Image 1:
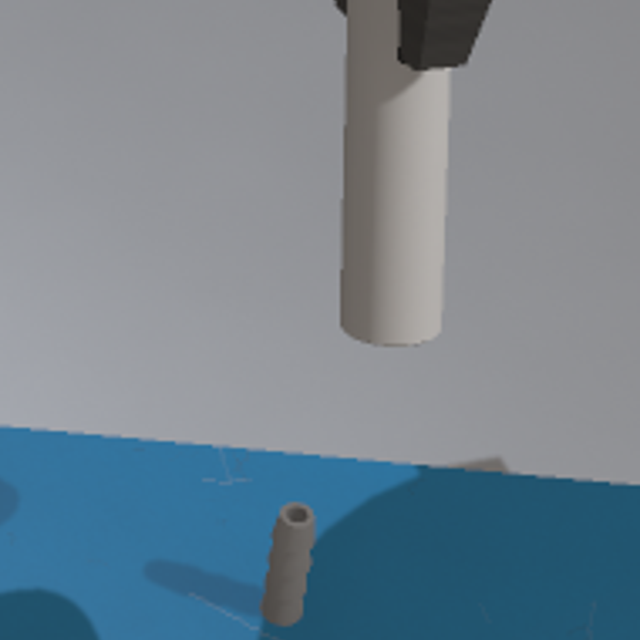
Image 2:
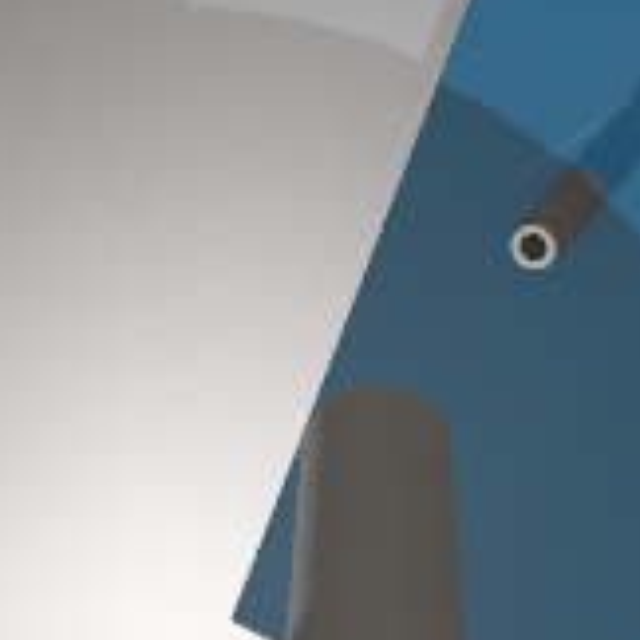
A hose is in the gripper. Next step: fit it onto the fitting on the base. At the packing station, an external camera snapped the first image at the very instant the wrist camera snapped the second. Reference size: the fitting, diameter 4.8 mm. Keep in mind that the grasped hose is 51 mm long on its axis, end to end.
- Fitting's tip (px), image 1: (297, 514)
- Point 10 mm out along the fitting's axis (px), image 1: (307, 451)

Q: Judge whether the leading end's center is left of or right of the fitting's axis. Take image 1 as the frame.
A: Right

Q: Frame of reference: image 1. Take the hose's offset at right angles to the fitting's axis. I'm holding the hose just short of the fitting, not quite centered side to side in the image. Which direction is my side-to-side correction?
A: Leftward.
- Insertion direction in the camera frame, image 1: [0.01, 0.78, 0.62]

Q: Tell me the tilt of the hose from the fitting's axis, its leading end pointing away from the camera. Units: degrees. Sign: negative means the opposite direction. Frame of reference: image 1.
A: -18

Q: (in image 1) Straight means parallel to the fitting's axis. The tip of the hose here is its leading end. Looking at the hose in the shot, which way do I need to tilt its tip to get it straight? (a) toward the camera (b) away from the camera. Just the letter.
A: b
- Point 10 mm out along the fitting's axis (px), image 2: (499, 287)
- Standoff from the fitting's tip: 30.1 mm
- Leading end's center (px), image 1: (390, 327)
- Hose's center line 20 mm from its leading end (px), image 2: (376, 600)
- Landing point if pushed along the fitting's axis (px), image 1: (354, 525)
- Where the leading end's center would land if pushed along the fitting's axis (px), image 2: (497, 306)

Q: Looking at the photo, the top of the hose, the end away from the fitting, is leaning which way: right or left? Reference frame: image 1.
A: left
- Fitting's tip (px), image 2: (533, 247)
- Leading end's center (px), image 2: (376, 450)
